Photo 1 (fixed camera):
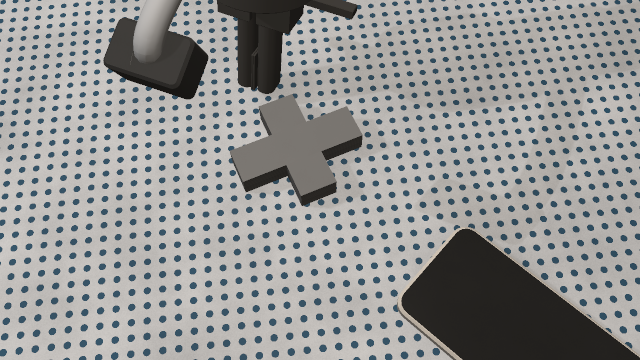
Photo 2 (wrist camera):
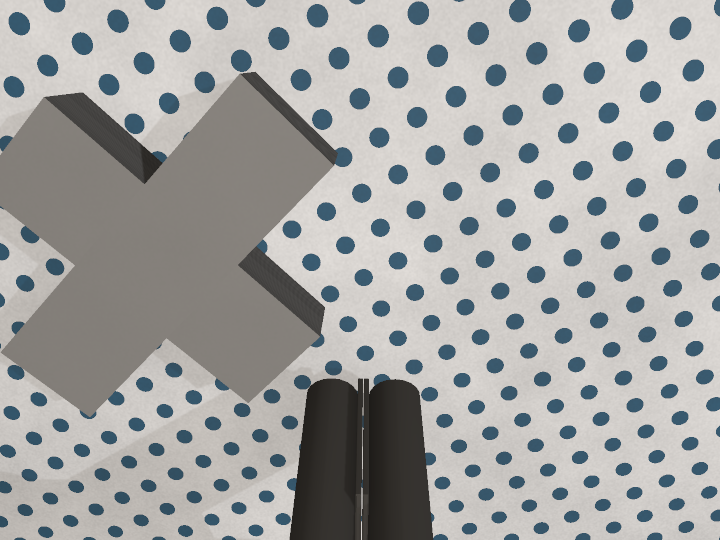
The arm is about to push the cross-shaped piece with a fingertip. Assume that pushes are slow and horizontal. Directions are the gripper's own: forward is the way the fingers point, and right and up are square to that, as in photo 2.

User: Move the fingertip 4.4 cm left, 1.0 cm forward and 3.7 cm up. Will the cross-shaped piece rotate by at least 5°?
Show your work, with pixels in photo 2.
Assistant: The push goes from [363, 407] to [171, 263].
In photo 2, it goes mostly left.
The center of mass is at [168, 253]. Projected to the push's height, it's at [163, 258].
The push's line passes through the center of mass.
Pushing left, through the center of mass, slides it with almost no turn.
Answer: No
